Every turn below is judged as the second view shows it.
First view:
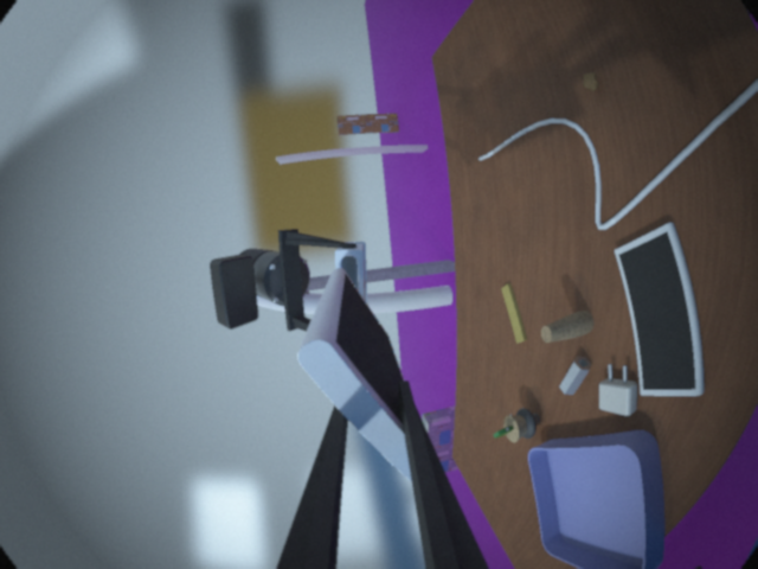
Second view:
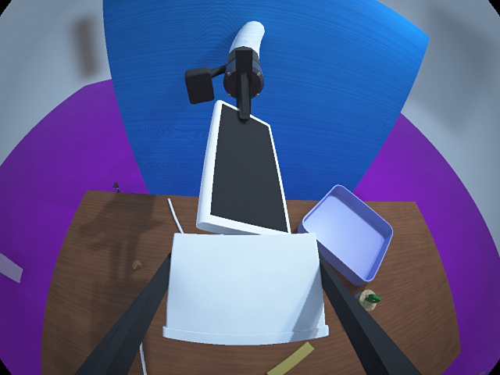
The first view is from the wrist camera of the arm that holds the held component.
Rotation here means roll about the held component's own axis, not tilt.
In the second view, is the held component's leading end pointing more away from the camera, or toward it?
Toward

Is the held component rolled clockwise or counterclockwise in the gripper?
Clockwise

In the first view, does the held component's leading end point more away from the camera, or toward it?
Away
